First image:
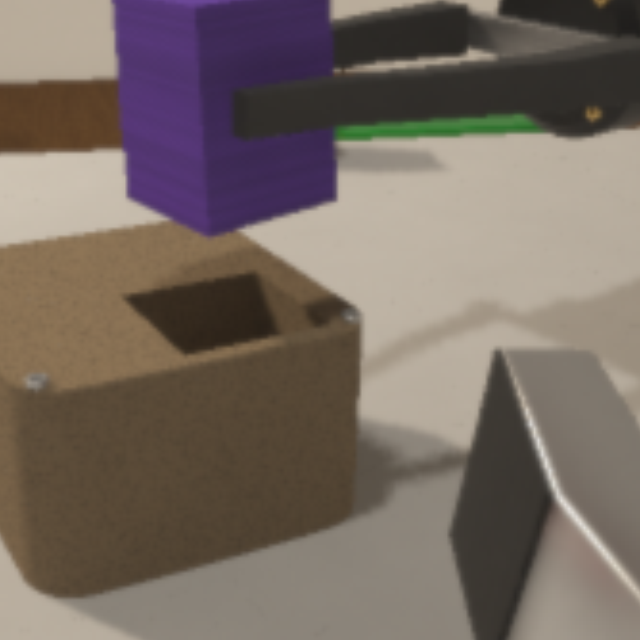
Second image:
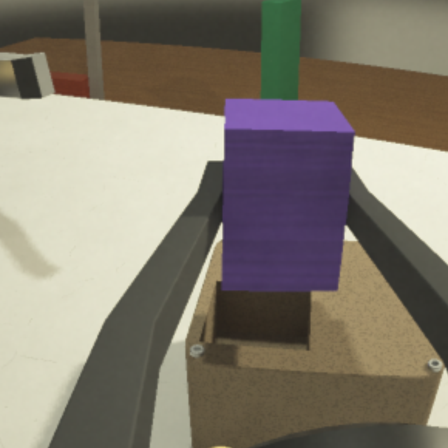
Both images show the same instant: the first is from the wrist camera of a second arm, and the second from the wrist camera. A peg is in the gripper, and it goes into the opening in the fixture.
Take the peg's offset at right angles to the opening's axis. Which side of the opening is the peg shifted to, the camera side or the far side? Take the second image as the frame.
The camera side, 5 mm.

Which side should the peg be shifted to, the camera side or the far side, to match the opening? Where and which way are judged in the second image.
The far side, 5 mm.

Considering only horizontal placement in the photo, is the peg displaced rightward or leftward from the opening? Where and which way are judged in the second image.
It's displaced rightward.

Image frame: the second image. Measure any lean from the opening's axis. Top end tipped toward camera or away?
away

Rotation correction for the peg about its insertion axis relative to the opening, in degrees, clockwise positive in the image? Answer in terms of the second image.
+7.7

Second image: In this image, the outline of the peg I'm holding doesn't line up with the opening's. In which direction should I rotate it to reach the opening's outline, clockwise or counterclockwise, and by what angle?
Clockwise, 7.7°.

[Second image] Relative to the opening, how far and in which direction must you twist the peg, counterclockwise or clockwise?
Twist it 7.7° clockwise.
